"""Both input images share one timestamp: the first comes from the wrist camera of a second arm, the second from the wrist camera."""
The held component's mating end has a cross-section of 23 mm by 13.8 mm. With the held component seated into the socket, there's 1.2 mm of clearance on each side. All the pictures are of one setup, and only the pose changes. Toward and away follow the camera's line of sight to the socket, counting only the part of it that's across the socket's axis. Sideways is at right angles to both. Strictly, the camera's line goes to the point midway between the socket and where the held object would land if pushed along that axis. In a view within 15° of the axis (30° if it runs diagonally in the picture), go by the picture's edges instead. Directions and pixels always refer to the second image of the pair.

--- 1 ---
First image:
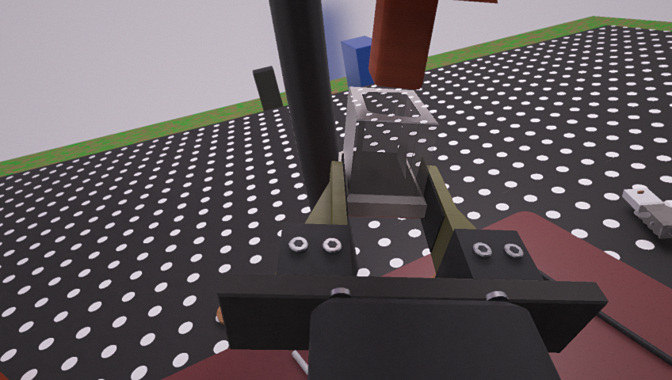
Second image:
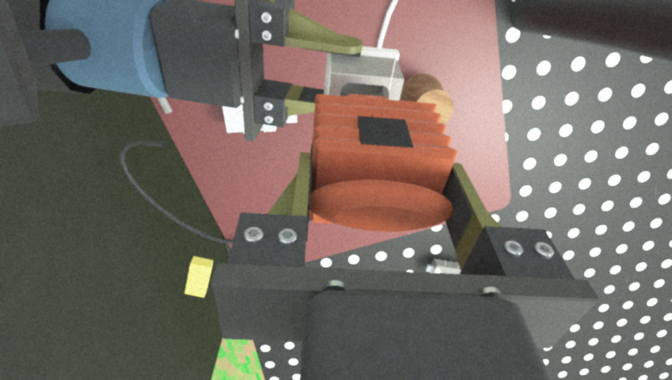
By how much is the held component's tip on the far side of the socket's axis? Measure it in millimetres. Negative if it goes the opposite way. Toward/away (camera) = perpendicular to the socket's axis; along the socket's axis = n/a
0.0

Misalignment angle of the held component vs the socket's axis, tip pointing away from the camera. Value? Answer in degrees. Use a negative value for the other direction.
0

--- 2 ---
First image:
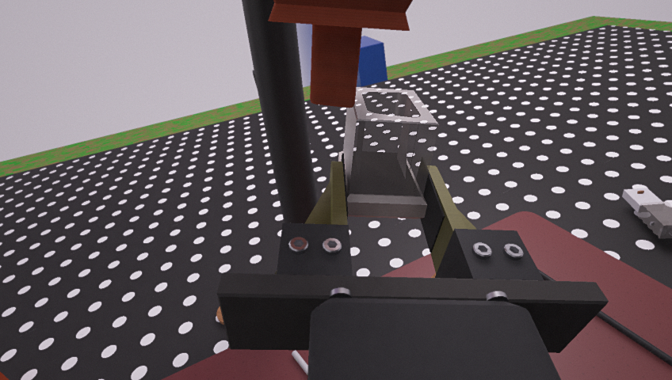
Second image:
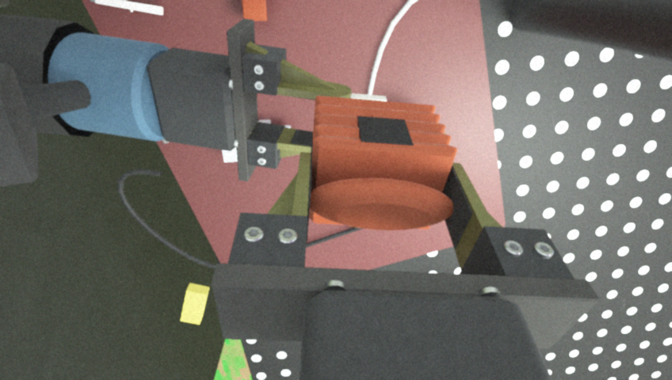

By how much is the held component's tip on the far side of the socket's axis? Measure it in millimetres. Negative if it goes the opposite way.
-17.2

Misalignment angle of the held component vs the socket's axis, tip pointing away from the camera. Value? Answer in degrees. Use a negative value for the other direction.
0

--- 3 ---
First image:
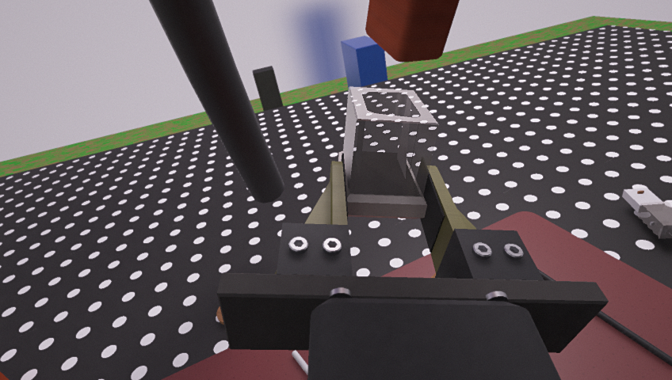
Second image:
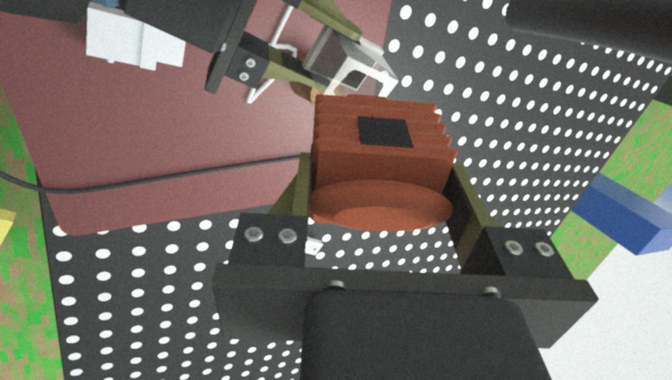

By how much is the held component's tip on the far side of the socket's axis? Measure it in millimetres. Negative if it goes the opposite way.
-5.0

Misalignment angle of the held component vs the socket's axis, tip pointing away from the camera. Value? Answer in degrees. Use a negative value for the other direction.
15

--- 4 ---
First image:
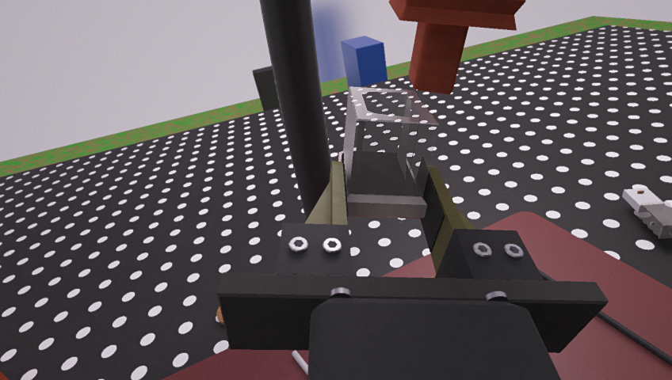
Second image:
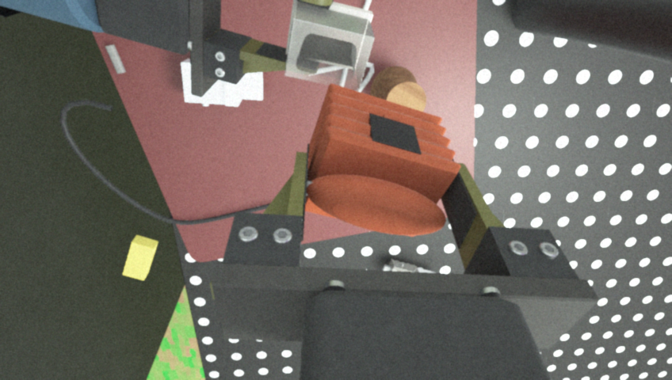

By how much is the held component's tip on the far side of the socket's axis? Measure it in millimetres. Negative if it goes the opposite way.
25.4

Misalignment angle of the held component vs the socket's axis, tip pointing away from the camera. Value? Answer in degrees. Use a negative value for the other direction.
1

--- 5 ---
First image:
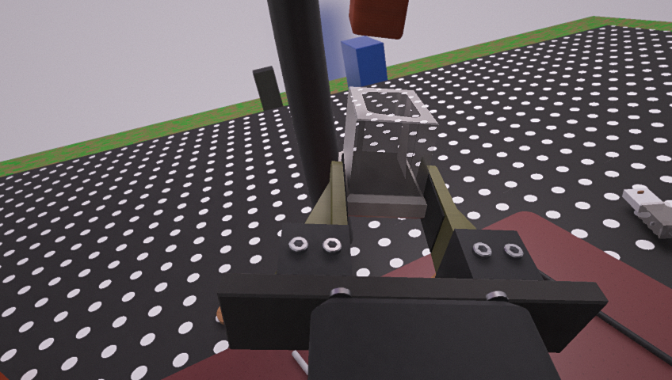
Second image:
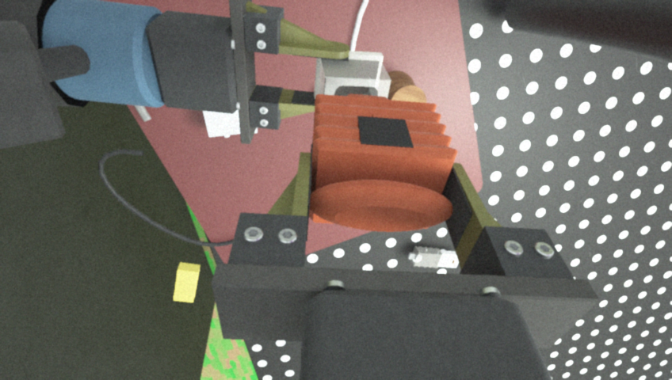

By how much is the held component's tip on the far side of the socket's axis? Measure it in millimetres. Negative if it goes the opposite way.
-7.2

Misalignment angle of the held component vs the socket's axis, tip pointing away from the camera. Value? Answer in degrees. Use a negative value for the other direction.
2

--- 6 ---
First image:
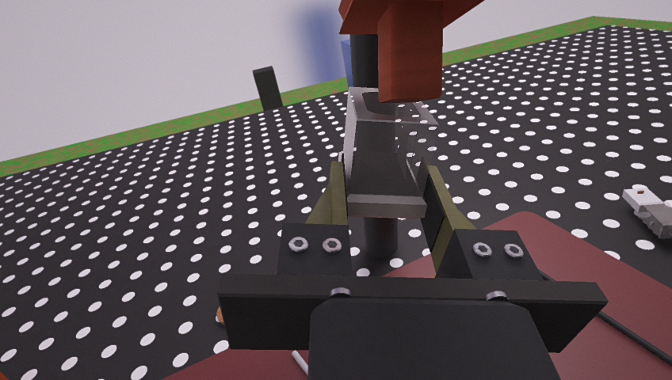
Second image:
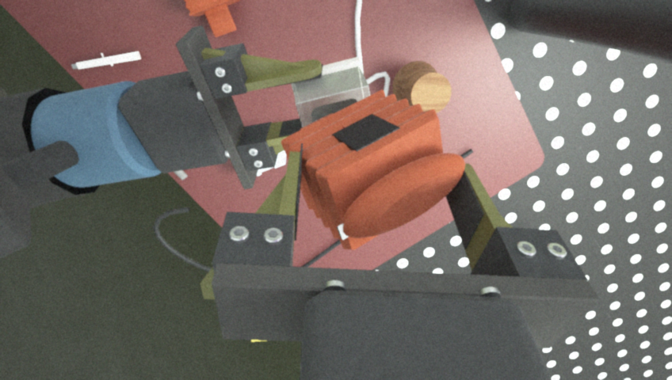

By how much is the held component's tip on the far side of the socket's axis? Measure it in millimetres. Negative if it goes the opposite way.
3.3

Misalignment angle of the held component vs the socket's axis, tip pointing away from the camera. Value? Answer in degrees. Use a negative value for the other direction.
5
